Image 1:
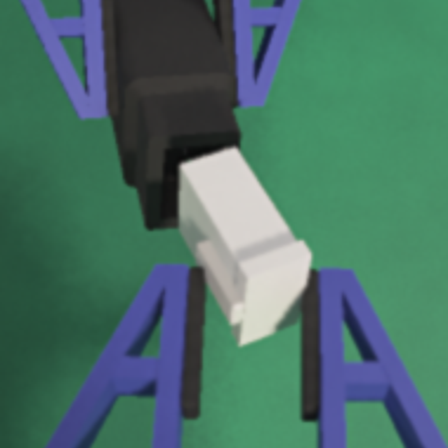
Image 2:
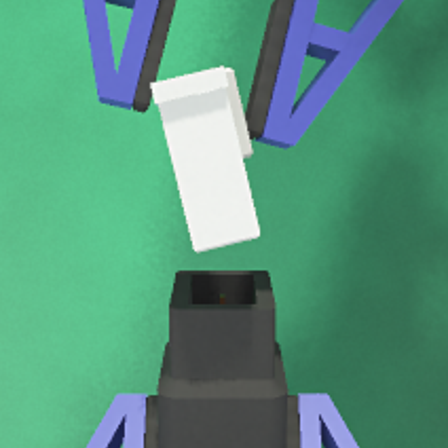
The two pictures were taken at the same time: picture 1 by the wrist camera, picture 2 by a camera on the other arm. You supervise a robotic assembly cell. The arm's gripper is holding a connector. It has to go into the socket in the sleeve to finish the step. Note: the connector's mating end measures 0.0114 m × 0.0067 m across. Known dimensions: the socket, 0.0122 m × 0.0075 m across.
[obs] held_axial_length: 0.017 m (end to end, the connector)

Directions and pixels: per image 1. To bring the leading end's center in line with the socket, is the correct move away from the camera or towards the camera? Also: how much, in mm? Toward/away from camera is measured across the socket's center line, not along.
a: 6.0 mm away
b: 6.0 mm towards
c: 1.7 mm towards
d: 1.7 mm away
a

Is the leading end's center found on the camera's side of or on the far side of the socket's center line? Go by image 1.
camera's side

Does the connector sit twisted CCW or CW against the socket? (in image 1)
It sits twisted 4° CCW.

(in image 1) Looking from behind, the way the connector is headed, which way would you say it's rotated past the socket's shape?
Counterclockwise.

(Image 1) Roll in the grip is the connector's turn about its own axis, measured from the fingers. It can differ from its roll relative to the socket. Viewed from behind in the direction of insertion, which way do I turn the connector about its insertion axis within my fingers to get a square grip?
Anticlockwise

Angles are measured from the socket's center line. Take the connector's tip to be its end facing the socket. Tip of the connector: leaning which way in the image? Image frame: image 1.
Left

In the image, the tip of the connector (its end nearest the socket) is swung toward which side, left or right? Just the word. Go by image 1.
left

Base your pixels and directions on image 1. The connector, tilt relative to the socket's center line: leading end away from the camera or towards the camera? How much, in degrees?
towards, 7°

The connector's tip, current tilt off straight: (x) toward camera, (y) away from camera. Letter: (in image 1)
x
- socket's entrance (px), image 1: [191, 182]
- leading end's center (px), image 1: [205, 188]
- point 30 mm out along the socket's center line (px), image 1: [248, 382]
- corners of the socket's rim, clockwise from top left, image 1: [164, 148], [225, 143], [216, 214], [160, 219]
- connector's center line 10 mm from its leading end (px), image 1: [244, 252]
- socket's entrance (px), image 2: [222, 288]
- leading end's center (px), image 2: [224, 237]
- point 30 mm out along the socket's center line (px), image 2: [222, 21]
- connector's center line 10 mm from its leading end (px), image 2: [202, 144]
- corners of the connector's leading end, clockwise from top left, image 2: [192, 237], [250, 223], [261, 237], [194, 253]
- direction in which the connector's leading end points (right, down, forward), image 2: [0.23, 0.95, 0.20]
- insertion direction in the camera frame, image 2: [0.00, 0.96, 0.27]
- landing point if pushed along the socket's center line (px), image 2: [224, 304]
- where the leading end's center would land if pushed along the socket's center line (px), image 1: [193, 145]
